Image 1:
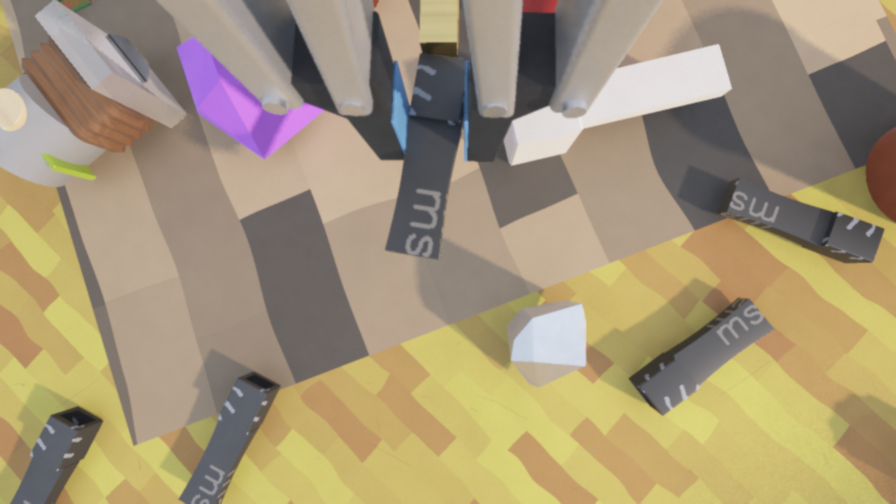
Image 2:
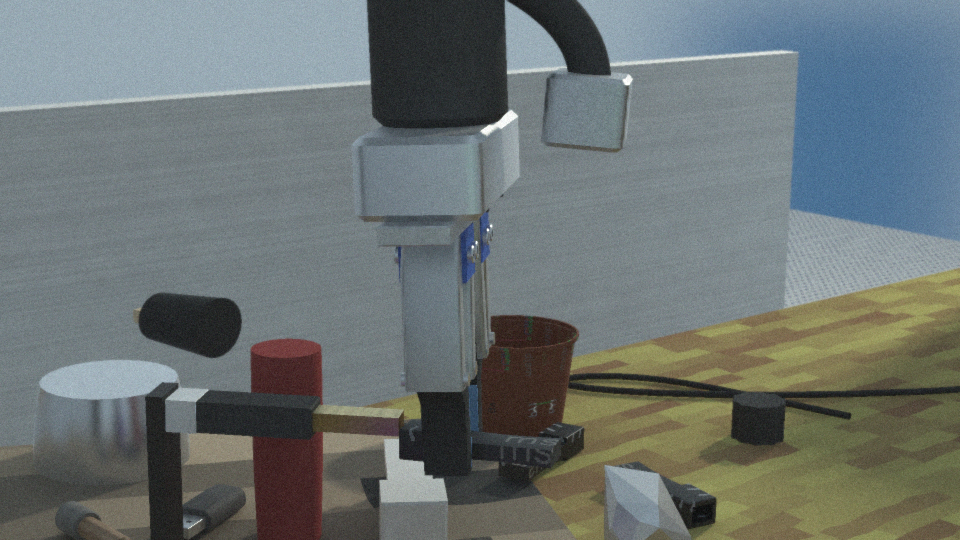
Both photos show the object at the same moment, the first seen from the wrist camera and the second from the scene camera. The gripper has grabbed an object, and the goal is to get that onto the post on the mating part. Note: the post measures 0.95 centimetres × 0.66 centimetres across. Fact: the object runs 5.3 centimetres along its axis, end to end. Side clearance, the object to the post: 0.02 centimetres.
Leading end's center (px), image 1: (446, 67)
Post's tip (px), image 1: (439, 49)
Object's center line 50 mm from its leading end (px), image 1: (415, 244)
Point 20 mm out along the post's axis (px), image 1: (437, 124)
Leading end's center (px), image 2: (405, 438)
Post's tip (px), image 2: (401, 423)
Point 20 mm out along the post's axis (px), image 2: (459, 426)
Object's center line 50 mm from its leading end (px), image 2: (546, 452)
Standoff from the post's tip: 1.1 mm
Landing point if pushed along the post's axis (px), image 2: (402, 438)
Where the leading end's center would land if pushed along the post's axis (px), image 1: (446, 63)

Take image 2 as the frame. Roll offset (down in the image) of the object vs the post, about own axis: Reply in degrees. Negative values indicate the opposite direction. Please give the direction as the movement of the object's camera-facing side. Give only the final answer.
-2

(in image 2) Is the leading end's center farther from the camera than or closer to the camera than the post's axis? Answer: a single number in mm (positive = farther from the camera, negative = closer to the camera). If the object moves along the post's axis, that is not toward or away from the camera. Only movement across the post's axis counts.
3.3

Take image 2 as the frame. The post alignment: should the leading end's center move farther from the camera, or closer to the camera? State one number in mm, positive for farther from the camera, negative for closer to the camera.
-3.3

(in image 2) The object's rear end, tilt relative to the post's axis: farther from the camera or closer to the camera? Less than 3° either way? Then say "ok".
Closer

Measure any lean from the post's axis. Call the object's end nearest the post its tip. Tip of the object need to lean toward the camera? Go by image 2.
Yes

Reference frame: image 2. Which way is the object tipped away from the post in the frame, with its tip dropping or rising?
rising

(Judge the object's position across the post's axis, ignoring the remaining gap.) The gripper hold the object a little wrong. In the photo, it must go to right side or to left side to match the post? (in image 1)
Left side

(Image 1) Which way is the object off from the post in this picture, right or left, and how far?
Right, 1.9 mm
